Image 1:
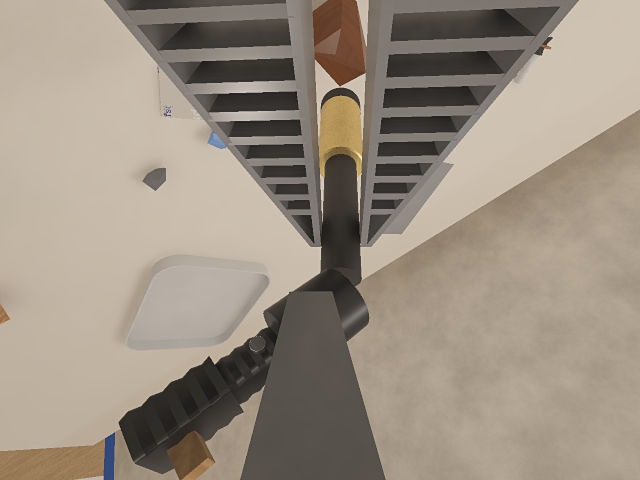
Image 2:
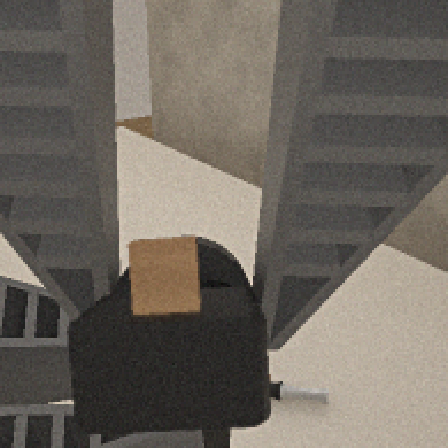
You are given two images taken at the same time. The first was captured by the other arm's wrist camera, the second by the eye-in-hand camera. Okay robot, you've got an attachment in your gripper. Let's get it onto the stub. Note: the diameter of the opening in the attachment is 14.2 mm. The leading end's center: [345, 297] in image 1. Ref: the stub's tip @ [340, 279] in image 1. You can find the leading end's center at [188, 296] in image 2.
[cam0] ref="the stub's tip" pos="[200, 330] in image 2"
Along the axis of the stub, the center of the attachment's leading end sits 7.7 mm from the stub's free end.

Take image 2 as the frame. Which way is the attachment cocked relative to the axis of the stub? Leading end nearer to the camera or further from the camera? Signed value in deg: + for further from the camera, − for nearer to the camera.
48

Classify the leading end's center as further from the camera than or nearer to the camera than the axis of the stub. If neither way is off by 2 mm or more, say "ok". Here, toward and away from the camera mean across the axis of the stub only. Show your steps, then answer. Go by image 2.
Image 2: leading end at [188, 296], stub at [200, 330]
Image 1: leading end at [345, 297], stub at [340, 279]
Let g be the gap along the axis, d the offset away from image 2's camera, and s the offset to the right in image 2
s ≈ -2.2 mm
In image 2 it looks 5.8 mm out along the axis: 0.63 g + 0.78 d + 0.01 s = 5.8
In image 1 it looks 5.5 mm out along the axis: 0.86 g + 0.04 d + 0.51 s = 5.5
Solving: g = 7.6 mm, d = 1.3 mm
So: ok

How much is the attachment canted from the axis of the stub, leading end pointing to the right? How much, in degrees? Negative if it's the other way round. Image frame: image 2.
1
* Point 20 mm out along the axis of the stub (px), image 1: [340, 338]
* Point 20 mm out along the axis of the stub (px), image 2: [202, 250]
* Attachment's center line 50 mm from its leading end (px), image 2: [173, 351]
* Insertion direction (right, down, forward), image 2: [0.03, 0.66, 0.75]
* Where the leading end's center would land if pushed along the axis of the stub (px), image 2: [188, 325]
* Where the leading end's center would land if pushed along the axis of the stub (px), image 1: [345, 275]
